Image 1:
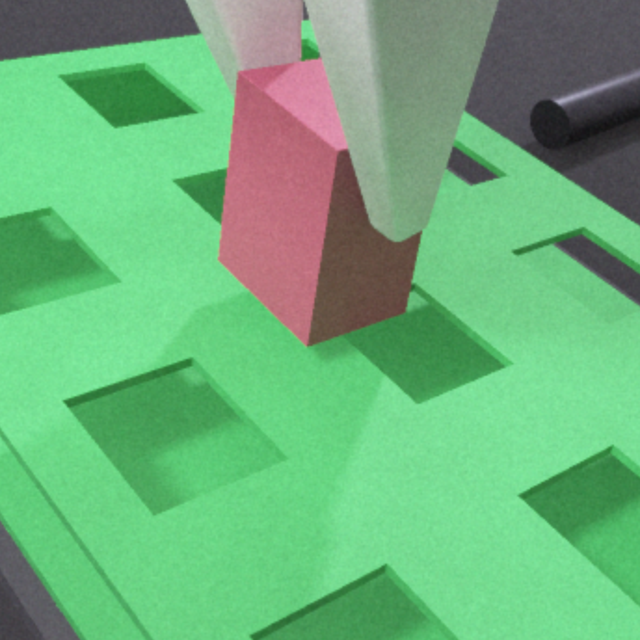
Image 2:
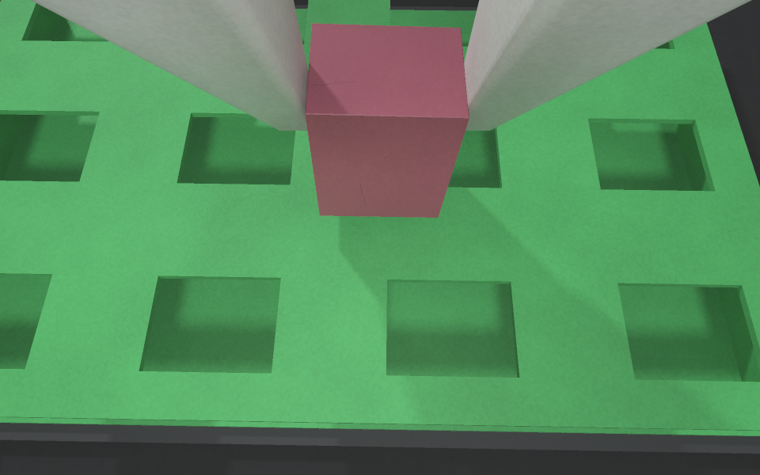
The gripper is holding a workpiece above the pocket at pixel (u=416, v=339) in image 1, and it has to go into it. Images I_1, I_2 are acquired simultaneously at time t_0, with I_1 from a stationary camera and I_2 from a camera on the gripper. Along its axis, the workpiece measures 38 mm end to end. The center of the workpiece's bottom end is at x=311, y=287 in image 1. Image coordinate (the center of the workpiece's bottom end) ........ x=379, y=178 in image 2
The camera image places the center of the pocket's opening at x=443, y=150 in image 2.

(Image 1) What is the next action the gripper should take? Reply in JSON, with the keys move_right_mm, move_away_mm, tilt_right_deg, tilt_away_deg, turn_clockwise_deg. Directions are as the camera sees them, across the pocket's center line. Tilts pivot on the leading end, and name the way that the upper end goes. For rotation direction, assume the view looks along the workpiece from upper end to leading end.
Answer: {"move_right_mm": 19.5, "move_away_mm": -5.3, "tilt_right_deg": -2, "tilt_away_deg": 1, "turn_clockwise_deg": 1}
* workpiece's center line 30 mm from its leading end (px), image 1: x=334, y=139
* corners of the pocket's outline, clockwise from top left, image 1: x=319, y=314, x=415, y=282, x=514, y=363, x=417, y=404
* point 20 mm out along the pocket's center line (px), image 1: x=431, y=244
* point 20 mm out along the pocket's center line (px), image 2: x=453, y=101
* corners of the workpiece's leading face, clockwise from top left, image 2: x=323, y=141, x=434, y=144, x=438, y=217, x=319, y=215
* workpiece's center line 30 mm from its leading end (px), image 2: x=385, y=96
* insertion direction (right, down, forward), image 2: [0.00, 0.41, 0.91]
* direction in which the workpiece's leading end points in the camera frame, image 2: [-0.04, 0.42, 0.90]
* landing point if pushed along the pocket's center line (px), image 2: x=379, y=188
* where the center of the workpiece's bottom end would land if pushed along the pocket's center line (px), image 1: x=309, y=309

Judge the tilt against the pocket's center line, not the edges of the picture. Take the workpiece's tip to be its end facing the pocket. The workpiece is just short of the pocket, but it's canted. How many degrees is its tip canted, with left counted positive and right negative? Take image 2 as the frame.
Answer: +2°
